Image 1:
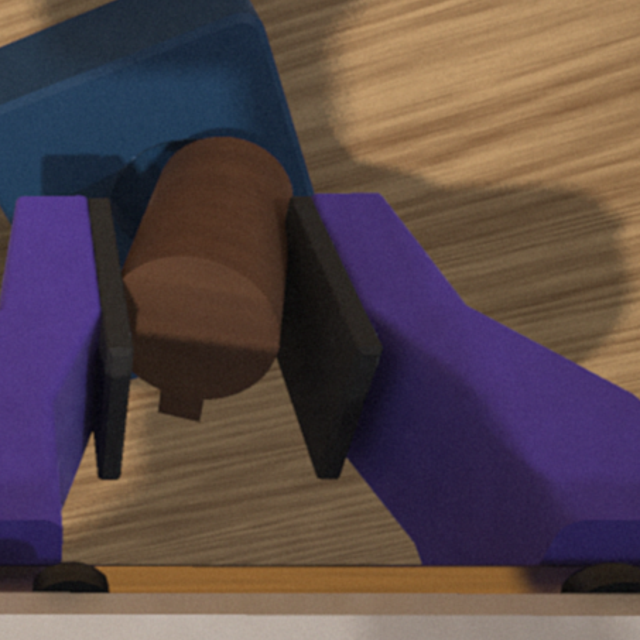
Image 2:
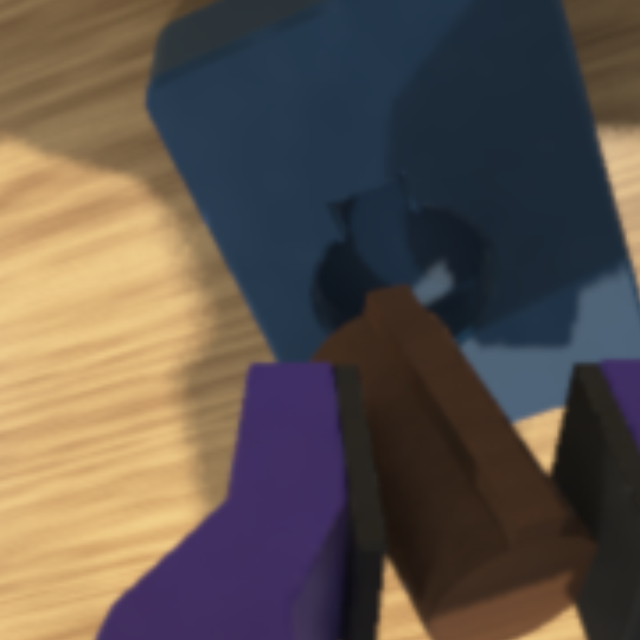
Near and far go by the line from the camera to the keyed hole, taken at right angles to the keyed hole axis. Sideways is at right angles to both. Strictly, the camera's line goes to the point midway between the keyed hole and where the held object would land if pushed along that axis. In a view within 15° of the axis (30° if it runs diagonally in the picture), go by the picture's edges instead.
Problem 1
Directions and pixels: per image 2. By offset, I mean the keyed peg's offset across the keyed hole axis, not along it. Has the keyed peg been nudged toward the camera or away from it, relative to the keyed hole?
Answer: Away from it

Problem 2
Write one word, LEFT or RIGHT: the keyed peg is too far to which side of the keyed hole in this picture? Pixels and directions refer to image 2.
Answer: LEFT

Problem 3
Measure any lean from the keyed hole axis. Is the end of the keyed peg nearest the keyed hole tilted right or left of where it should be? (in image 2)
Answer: left

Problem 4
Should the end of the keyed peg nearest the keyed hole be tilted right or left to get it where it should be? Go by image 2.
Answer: right

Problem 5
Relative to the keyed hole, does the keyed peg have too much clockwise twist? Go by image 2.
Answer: Yes.

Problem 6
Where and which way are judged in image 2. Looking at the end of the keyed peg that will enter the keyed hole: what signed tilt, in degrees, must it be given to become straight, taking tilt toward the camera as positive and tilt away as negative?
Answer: -14°

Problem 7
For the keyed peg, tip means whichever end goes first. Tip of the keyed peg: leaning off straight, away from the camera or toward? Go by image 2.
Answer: Toward
